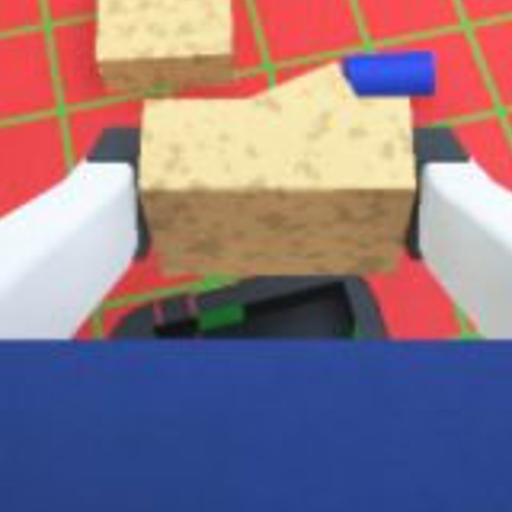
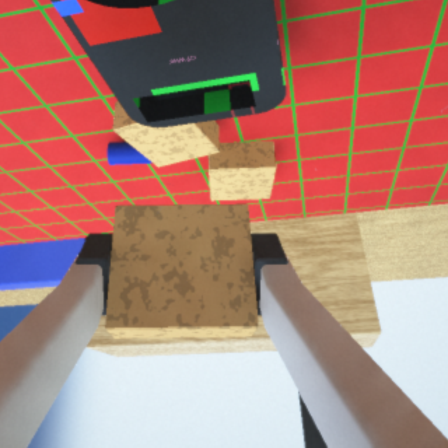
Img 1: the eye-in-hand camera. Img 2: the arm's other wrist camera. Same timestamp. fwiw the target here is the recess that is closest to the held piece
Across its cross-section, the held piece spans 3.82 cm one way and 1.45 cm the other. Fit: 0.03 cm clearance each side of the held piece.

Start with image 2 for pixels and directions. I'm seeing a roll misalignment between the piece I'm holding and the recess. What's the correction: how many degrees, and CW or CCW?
14° CCW
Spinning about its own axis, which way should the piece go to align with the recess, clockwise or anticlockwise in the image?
It should go anticlockwise.
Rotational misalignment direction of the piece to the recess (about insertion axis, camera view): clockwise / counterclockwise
clockwise
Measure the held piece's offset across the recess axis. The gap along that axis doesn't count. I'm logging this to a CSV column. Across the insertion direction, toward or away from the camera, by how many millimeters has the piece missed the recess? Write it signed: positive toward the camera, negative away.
-6
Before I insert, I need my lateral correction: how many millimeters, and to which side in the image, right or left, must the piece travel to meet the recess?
4 mm, right
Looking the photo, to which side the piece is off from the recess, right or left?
Left
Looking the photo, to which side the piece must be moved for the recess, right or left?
Right
